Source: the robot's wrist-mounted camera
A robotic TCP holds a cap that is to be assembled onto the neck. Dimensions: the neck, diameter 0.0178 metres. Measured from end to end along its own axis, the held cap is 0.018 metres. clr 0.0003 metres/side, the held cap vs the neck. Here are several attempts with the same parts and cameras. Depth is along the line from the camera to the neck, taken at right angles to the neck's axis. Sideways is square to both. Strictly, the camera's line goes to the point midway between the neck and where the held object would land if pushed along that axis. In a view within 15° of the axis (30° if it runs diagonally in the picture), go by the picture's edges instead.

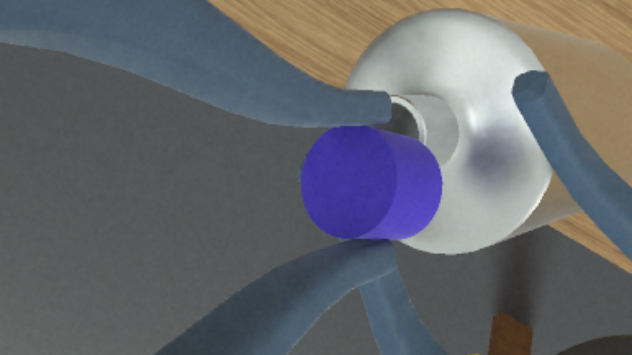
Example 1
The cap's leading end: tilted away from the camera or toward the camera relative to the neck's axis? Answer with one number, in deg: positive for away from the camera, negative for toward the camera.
+1.6
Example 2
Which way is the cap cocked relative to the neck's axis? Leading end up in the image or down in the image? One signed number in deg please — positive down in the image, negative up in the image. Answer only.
+9.3
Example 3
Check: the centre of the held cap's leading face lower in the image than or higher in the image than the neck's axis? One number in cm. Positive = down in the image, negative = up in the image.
+1.10
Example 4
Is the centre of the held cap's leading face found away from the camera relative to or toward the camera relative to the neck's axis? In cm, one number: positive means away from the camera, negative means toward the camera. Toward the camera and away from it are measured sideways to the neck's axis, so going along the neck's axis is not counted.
-0.57
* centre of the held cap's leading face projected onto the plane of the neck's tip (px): [418, 183]

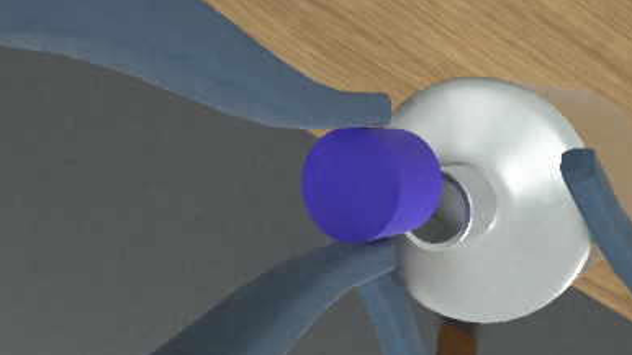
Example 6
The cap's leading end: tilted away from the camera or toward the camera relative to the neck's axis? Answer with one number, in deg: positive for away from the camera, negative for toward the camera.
-1.1
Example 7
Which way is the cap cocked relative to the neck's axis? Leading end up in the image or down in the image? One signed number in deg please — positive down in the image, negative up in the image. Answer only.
+2.2
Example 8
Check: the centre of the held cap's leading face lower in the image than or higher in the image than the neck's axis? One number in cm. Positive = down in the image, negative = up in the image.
-0.77
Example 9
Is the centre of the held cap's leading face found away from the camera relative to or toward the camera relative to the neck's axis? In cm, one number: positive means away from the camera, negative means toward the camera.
+0.17
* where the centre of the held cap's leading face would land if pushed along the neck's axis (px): [417, 176]

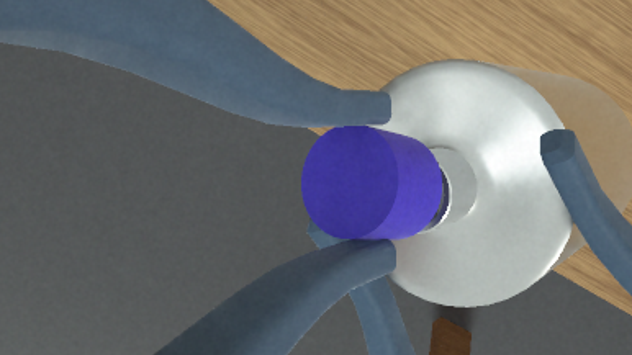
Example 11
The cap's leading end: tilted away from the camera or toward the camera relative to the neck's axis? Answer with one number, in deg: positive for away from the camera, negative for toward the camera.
-1.6
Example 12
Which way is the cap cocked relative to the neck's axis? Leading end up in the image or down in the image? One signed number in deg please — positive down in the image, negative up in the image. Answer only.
+9.5
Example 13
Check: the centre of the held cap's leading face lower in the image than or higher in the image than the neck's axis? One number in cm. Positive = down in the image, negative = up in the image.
-0.20
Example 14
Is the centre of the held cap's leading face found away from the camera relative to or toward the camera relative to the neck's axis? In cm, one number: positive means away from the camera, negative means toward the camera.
-0.06
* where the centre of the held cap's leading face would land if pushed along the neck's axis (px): [412, 183]

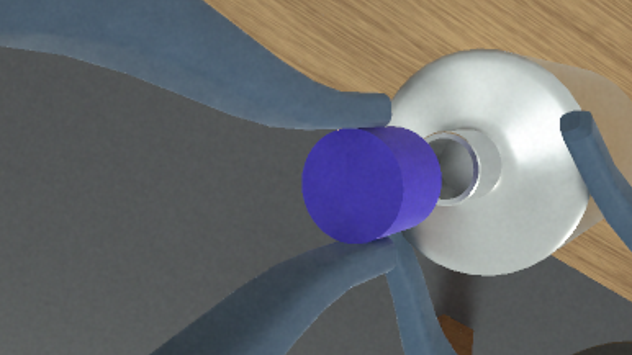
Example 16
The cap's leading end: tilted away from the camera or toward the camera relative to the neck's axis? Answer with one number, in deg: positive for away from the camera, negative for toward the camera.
0.0
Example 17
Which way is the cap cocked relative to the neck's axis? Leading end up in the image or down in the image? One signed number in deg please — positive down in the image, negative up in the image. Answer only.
0.0
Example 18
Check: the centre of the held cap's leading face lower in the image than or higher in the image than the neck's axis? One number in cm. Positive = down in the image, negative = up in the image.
0.00
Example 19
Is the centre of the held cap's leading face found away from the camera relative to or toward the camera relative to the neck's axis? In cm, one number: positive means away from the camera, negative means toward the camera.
0.00
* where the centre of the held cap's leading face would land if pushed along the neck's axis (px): [443, 168]

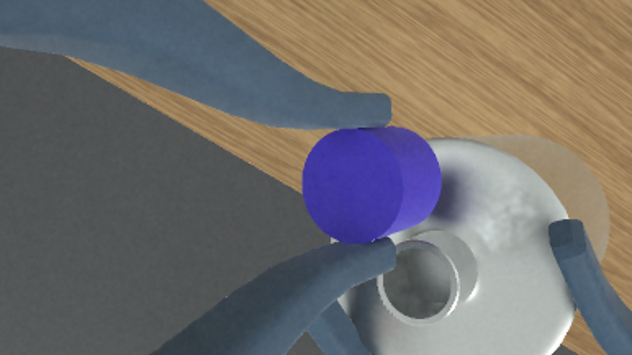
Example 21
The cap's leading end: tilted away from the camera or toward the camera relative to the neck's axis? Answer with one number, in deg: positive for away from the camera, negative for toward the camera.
-6.2
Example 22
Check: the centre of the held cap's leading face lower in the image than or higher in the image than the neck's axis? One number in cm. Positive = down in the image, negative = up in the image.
-2.15
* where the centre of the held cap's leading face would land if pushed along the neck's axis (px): [395, 178]

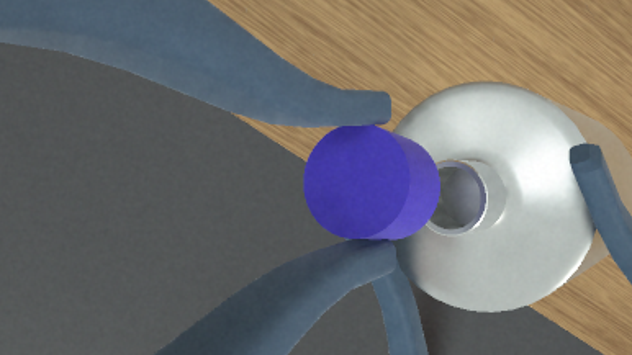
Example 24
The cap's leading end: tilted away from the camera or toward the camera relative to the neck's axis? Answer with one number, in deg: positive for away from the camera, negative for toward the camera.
+2.8
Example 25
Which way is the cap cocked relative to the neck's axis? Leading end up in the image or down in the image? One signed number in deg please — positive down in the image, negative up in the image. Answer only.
+4.8
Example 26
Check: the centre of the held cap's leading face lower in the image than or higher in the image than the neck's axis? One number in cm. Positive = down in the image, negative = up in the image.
-0.29
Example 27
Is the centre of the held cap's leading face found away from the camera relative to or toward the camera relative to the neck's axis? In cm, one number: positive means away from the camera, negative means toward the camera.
+0.40
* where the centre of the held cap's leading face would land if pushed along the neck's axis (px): [433, 186]
